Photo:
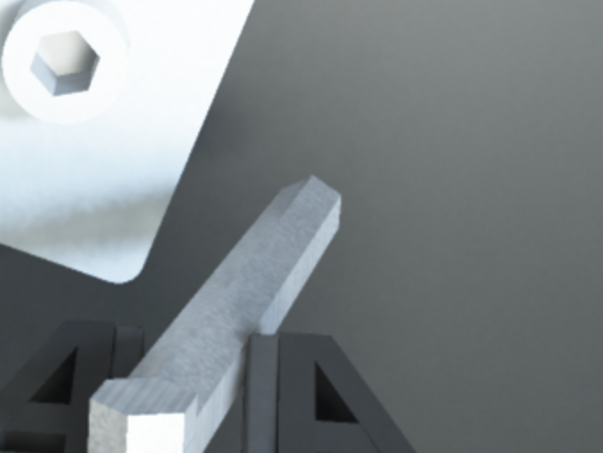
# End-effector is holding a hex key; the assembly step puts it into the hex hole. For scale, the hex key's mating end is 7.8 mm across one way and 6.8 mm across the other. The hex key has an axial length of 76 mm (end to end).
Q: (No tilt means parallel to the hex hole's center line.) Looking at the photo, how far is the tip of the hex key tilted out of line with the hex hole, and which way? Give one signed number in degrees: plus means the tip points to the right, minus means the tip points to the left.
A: 15°

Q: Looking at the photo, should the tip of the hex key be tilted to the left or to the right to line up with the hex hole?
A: To the left.

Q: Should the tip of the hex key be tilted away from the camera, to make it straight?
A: No

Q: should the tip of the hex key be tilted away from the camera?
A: no

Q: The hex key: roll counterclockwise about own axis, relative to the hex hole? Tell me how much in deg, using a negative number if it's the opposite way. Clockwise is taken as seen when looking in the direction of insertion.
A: 19

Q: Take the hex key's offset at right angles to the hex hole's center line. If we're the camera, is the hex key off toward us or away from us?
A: away from us

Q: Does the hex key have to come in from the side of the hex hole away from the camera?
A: Yes
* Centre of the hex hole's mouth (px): (64, 63)
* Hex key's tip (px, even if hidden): (310, 207)
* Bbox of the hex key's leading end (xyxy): [284, 180, 337, 234]
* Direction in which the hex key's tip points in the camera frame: [0.34, -0.31, 0.89]

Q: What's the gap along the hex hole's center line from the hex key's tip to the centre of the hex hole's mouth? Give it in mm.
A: Hard to tell when looking along the axis: roughly 0 to 5 mm. A look from the side would settle it.
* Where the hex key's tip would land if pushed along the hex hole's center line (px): (309, 204)
